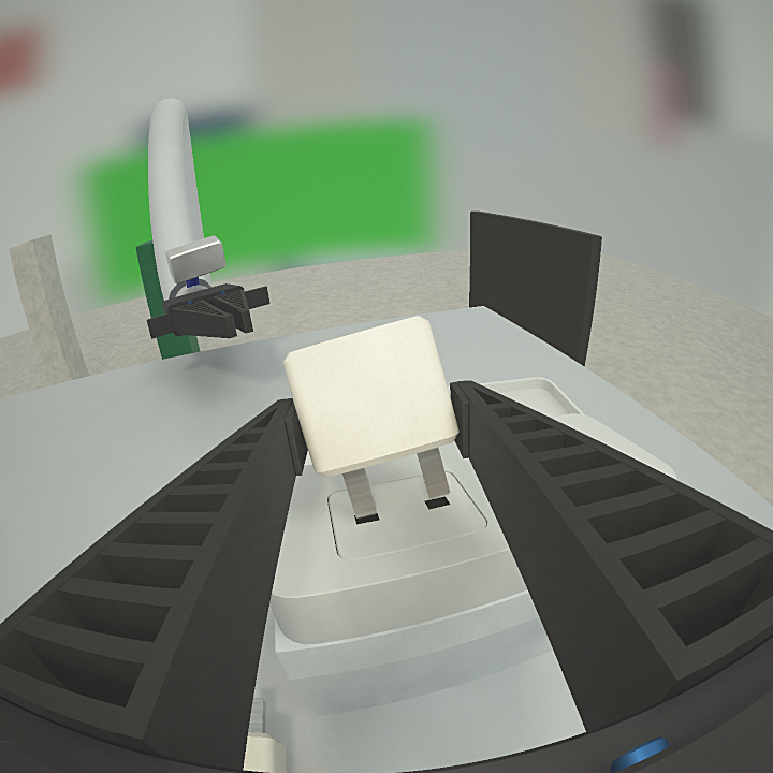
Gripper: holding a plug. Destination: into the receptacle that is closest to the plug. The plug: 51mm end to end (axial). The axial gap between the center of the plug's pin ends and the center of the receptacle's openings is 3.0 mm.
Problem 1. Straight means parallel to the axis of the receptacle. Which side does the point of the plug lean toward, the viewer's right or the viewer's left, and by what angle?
The viewer's right, 11°

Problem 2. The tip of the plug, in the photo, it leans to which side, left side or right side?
right

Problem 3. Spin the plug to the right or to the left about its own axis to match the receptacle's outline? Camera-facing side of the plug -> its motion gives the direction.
right

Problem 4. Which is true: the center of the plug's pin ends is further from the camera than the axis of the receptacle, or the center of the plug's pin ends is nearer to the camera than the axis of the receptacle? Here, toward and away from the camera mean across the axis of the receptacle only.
nearer

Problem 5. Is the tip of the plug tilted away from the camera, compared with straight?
No

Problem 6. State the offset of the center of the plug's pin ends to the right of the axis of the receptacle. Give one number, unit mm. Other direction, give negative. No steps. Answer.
0
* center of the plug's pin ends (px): [403, 505]
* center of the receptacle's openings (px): [402, 510]
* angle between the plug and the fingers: 106°
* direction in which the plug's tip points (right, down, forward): [0.27, 0.96, 0.05]
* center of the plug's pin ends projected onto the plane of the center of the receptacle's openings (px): [404, 513]
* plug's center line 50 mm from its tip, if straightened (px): [389, 337]
